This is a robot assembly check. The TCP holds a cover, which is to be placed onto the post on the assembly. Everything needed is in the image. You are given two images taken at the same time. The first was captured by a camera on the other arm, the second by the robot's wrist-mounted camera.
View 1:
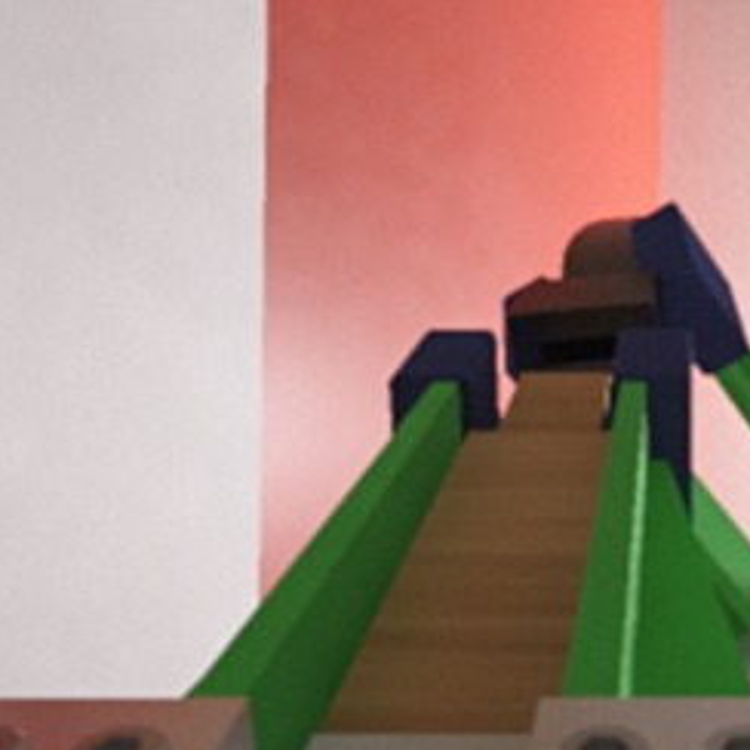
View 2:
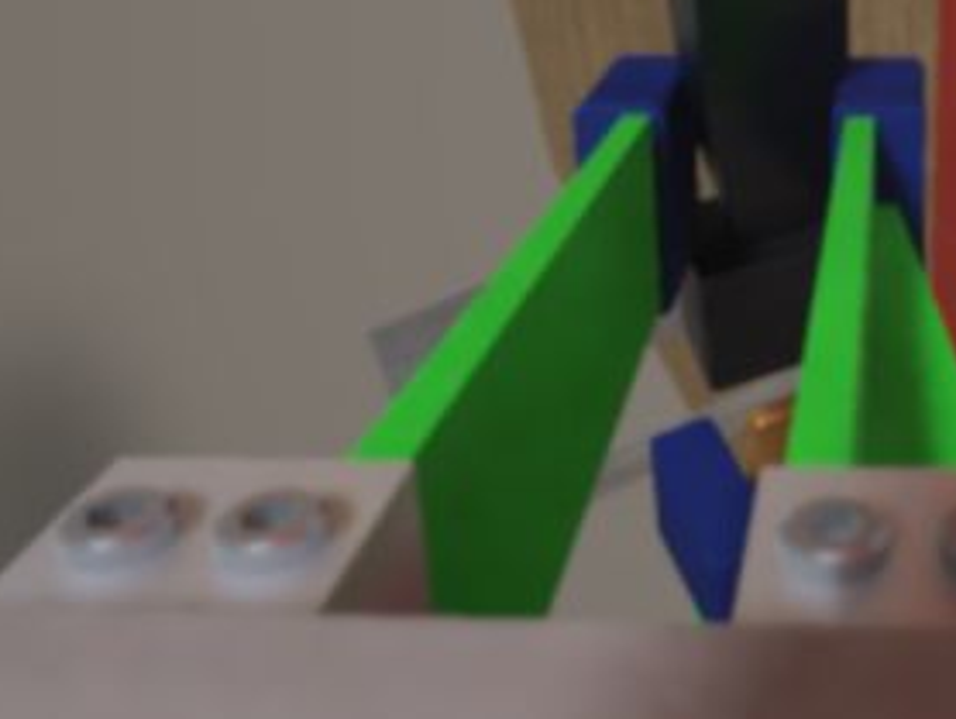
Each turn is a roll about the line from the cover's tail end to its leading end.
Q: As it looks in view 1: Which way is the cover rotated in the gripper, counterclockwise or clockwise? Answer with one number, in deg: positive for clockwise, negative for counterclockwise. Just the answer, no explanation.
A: +25
